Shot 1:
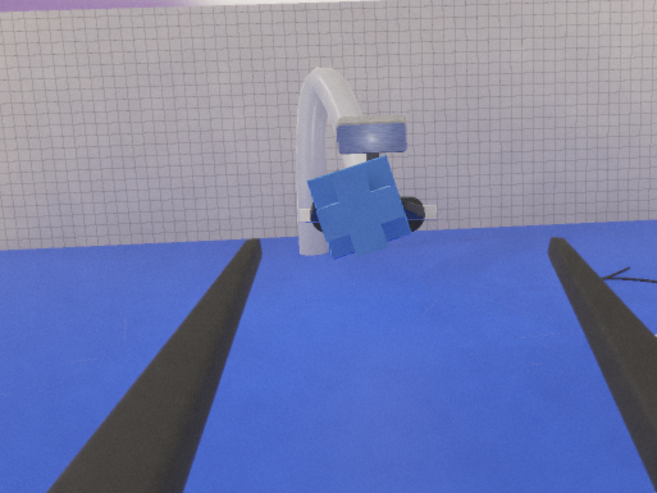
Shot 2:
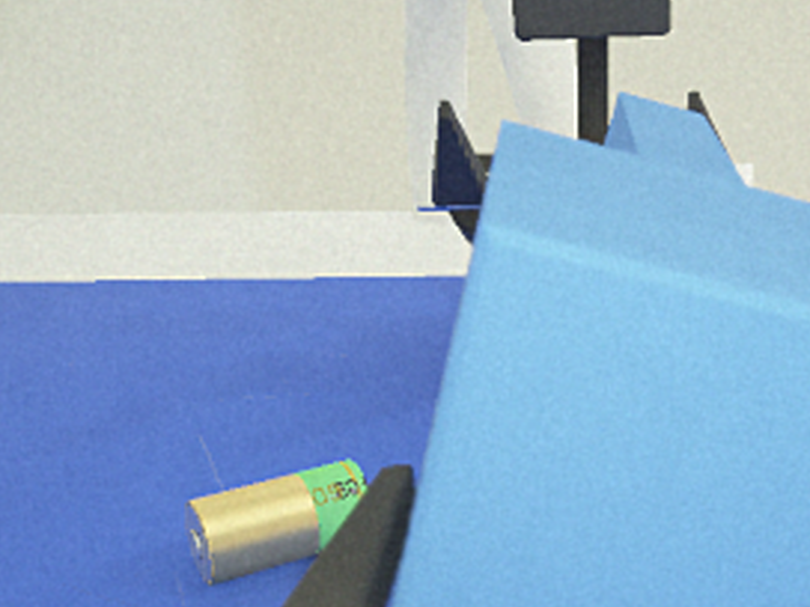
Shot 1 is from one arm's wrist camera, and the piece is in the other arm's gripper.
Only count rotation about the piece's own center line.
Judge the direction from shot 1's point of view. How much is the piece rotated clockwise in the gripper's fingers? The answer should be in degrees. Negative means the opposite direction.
-17
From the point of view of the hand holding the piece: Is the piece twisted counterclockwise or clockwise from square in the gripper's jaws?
clockwise
